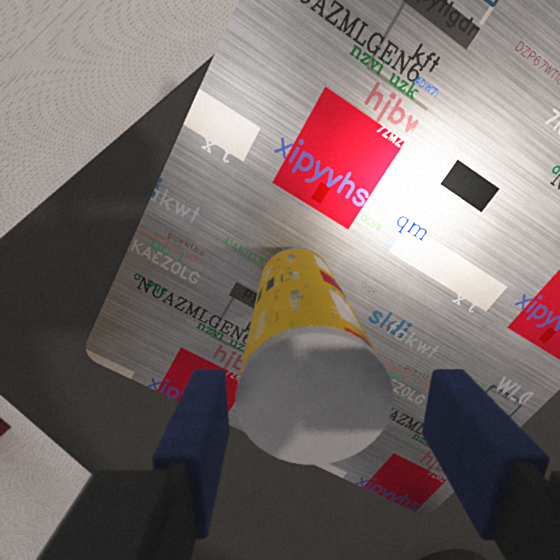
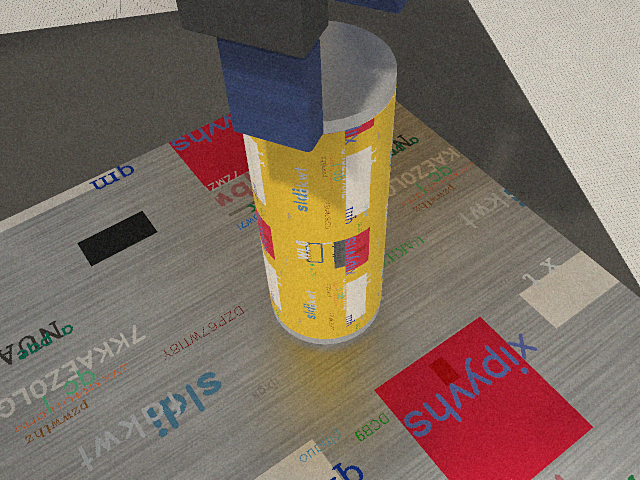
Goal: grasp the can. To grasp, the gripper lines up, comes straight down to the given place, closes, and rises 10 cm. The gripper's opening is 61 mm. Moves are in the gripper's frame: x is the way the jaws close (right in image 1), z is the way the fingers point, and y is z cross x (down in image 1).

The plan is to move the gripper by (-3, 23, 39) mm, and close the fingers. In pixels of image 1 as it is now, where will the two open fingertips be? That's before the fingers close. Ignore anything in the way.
(238, 385) and (373, 385)

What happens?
It's held firmly, and lifts cleanly.
